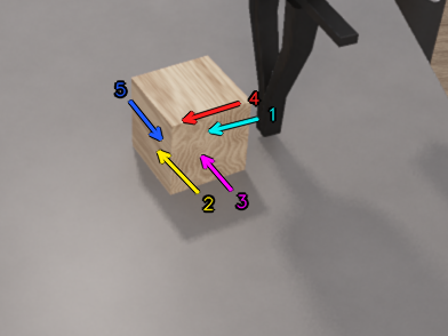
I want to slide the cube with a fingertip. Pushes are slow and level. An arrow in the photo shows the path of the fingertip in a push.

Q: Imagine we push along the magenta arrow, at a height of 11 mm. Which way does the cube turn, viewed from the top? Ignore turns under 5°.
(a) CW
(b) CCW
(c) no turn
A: c
